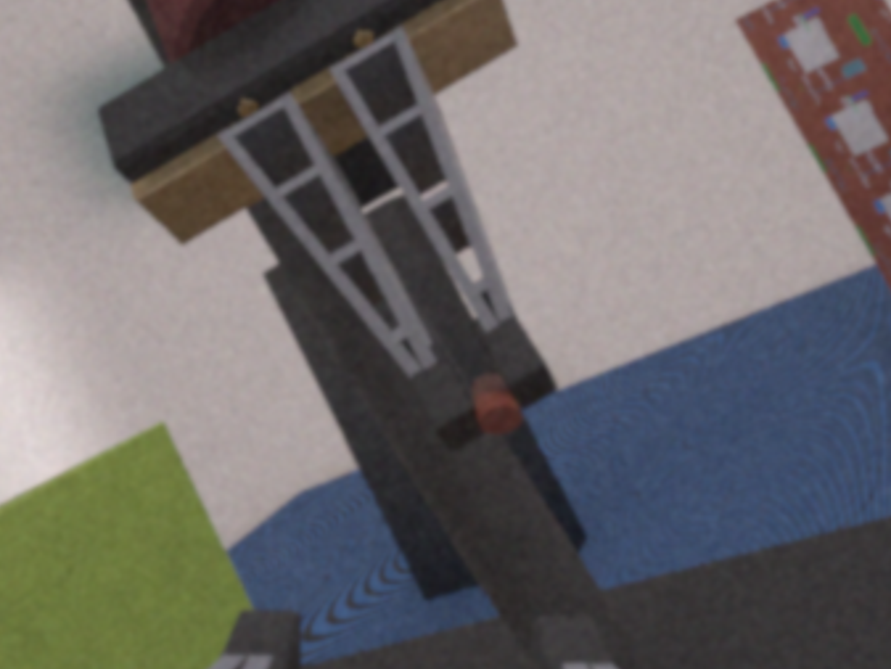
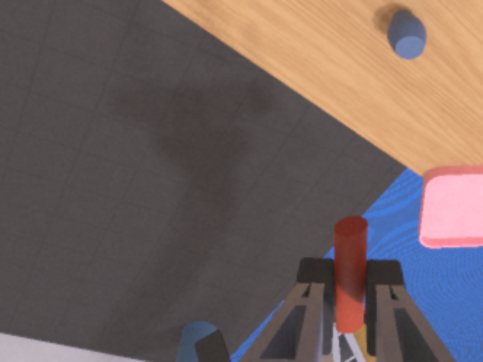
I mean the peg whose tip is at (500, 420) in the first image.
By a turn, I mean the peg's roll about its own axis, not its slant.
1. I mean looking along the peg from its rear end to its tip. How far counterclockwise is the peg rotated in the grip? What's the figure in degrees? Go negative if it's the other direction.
+17

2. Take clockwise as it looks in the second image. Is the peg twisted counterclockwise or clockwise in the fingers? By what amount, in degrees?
counterclockwise, 17°

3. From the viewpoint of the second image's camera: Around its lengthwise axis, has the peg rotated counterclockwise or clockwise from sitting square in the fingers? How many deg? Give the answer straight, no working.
counterclockwise, 17°

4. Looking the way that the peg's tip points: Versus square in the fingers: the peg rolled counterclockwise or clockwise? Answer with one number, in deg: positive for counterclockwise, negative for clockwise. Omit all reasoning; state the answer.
+17
